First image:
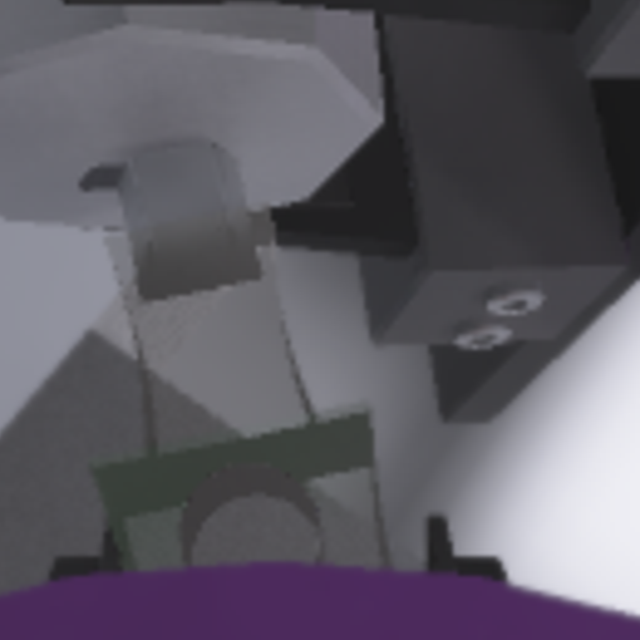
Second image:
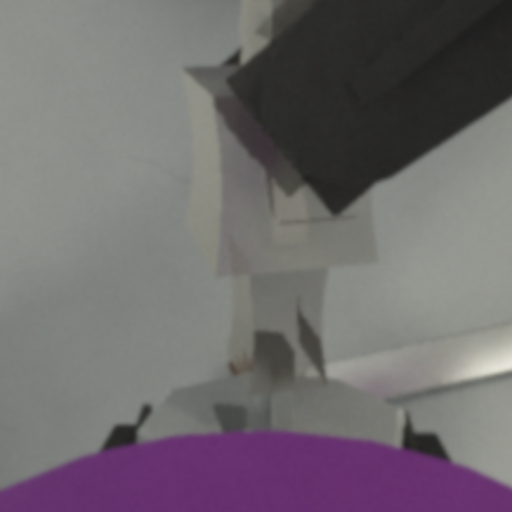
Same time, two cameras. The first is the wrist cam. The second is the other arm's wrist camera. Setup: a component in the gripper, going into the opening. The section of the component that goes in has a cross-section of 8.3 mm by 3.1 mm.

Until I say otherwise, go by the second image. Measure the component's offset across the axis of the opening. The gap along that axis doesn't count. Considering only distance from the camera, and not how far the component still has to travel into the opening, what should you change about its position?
Move it farther from the camera
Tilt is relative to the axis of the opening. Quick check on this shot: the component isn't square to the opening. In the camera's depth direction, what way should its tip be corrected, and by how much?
Toward the camera, 8°
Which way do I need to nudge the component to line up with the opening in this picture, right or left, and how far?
Left, 4.8 mm
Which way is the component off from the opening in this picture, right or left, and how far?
Right, 4.8 mm
